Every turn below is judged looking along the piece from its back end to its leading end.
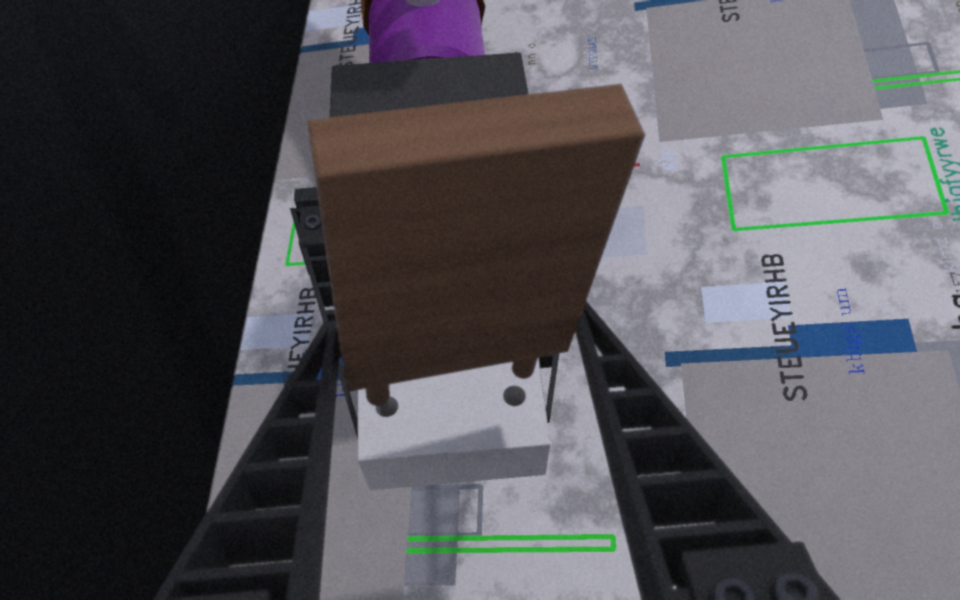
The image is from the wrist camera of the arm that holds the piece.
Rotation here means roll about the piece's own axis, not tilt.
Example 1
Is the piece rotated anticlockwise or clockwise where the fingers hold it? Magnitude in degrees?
9° anticlockwise
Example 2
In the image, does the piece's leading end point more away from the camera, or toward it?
Away
